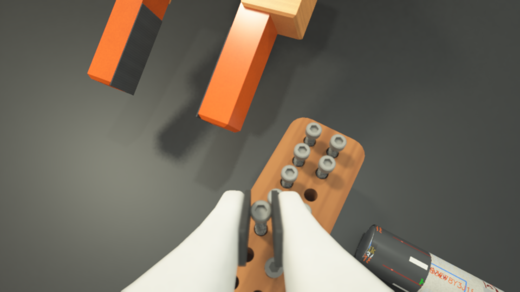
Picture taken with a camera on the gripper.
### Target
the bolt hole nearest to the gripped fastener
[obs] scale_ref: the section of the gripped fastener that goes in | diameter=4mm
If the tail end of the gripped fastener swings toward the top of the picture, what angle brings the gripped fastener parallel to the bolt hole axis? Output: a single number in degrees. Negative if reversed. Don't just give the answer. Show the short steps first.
Tip at [260, 230]
20 mm back along its center line: [260, 217]
If it were straight, that would be at [262, 217]
The difference has a component of 0.1 px toward the top of the picture
At about 3.23 px/mm, that's 0.1 / 3.23 = 0.0 mm
Its tail end leans asin(0.0 / 20) = 0° that way
=> 0

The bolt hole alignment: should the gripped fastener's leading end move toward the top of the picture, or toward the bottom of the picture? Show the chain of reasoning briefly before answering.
Tip at [260, 230], bolt hole at [261, 228]
Gap along the axis ≈ 1.4 mm
Pushed straight in, it lands at [260, 230]
Its miss has a component of 1.9 px toward the bottom of the picture
Scale that way ≈ 2.75 px/mm
Offset = 1.9 / 2.75 = 0.7 mm
=> up
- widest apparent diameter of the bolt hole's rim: 15 px
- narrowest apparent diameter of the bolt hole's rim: 14 px
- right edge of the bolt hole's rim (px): [268, 228]
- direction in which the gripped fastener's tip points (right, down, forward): [0.00, 0.43, 0.90]
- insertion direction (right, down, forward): [-0.02, 0.43, 0.90]
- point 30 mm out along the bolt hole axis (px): [263, 208]
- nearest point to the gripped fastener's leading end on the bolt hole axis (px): [261, 228]
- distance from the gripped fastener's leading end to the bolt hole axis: 0.7 mm
